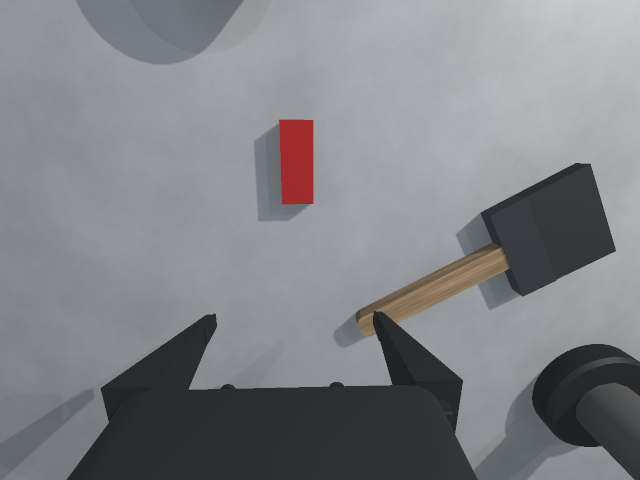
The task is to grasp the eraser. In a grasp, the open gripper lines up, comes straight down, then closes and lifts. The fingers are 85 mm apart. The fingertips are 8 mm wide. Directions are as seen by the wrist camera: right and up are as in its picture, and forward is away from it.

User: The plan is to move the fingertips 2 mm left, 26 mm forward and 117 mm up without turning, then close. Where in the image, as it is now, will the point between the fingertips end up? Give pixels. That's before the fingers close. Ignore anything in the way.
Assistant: (295, 121)

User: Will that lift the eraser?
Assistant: Yes.

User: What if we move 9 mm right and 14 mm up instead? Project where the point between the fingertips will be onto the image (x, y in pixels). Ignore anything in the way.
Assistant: (312, 293)

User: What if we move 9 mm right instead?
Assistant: (311, 318)
